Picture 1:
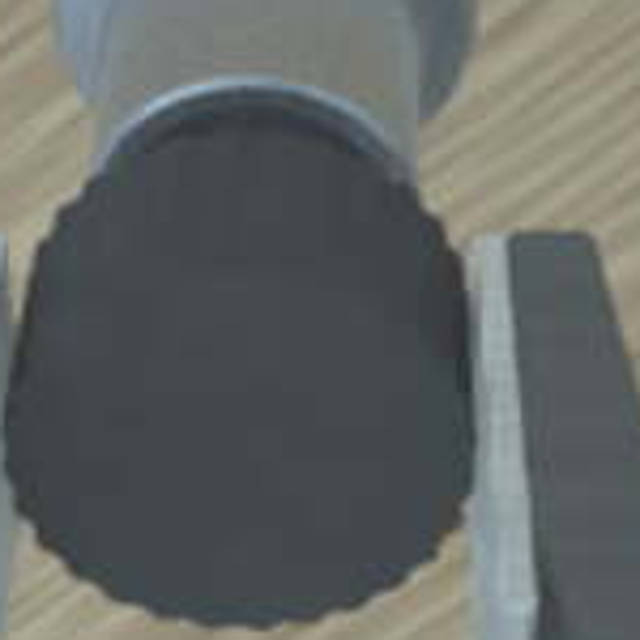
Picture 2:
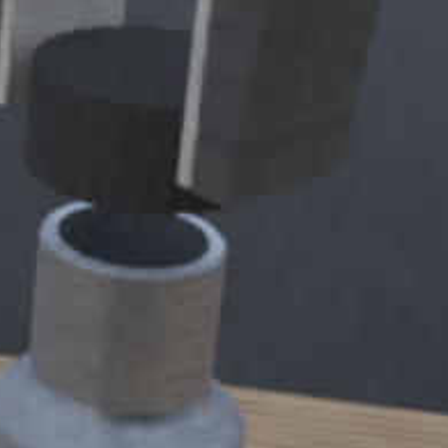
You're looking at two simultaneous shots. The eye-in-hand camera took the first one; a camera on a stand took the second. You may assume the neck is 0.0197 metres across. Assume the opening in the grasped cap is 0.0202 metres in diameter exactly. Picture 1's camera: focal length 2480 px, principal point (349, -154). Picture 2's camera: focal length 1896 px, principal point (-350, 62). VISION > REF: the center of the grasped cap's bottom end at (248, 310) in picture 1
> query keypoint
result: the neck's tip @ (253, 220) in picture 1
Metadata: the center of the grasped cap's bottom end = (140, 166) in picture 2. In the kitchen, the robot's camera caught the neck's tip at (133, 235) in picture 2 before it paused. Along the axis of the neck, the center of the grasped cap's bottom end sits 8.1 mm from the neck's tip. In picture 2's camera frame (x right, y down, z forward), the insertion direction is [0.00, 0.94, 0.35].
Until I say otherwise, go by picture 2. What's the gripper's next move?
It's lined up and straight, so slide it straight on.
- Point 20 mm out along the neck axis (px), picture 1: (239, 461)
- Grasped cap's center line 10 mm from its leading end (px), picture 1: (241, 436)
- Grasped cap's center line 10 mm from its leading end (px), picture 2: (149, 79)
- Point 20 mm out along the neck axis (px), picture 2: (150, 62)
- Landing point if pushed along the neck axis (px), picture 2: (133, 235)
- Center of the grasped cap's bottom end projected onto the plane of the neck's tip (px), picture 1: (253, 219)
